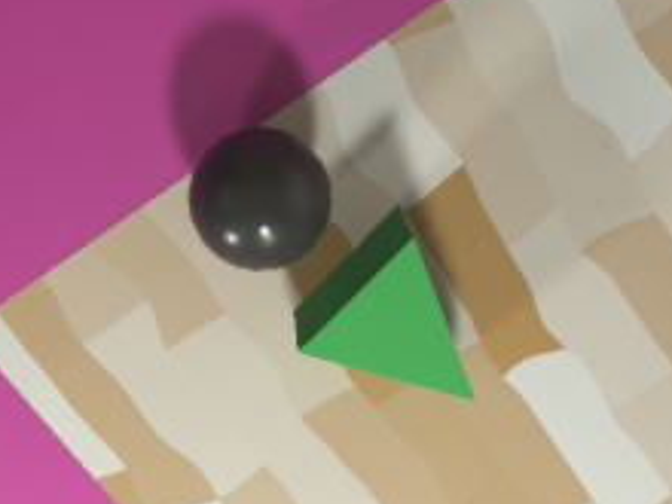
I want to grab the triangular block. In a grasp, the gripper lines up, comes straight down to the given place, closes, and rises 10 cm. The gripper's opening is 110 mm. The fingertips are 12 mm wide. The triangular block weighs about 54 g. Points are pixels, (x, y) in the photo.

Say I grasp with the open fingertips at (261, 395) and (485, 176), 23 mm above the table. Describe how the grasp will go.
It's held firmly, and lifts cleanly.
